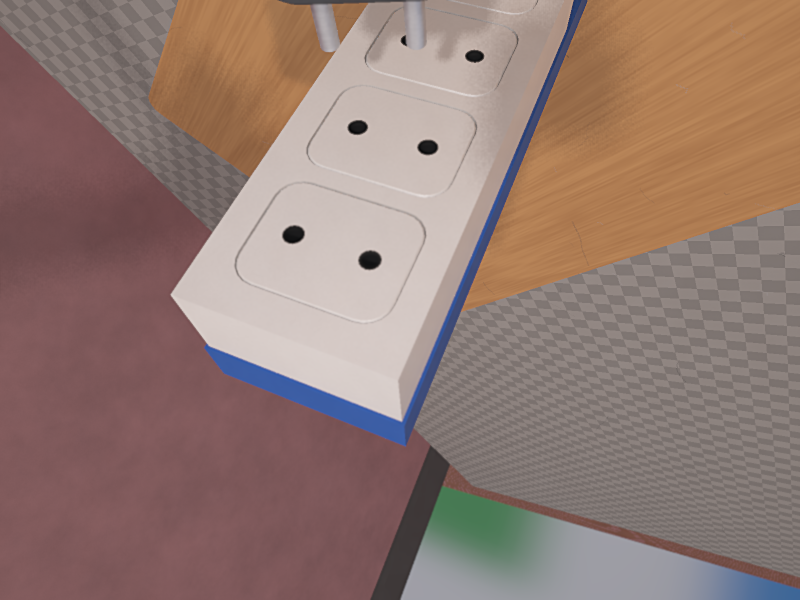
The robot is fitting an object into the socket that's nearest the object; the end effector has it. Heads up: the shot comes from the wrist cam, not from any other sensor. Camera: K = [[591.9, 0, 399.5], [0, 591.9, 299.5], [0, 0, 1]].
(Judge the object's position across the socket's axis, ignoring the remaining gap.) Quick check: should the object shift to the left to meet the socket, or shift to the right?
It should shift to the right.
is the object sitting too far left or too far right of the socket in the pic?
too far left
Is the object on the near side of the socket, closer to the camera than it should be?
No
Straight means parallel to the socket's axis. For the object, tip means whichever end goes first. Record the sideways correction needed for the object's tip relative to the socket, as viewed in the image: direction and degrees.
Left, 3°
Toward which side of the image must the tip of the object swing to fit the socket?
Left
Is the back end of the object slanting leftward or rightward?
It slants leftward.
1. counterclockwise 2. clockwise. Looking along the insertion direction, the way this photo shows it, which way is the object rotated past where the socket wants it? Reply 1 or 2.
1
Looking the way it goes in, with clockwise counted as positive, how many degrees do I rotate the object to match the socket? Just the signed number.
+19
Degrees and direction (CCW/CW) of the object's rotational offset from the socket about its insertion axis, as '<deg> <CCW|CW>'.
19 CCW
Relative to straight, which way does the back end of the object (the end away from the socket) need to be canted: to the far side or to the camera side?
Far side
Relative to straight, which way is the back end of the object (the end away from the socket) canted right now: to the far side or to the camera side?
Camera side
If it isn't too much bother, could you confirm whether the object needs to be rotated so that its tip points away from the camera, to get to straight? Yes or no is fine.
No
